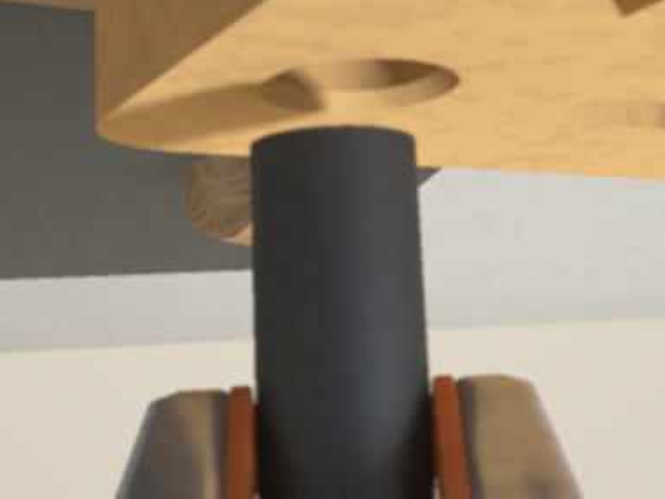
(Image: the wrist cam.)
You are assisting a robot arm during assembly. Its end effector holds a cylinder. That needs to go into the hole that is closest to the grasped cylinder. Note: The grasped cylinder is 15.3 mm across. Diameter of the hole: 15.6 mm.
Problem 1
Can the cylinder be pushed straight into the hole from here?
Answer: No. Shift the cylinder 3 mm right. Then slide it straight in.
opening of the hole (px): [358, 87]
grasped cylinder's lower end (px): [332, 144]
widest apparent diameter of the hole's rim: 166 px
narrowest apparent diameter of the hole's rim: 43 px
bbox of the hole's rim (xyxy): [275, 64, 441, 108]
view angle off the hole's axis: 75°
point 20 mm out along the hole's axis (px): [371, 304]
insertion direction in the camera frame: [-0.06, -0.96, 0.27]
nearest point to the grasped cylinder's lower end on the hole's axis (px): [361, 143]
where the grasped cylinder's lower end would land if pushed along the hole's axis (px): [330, 88]
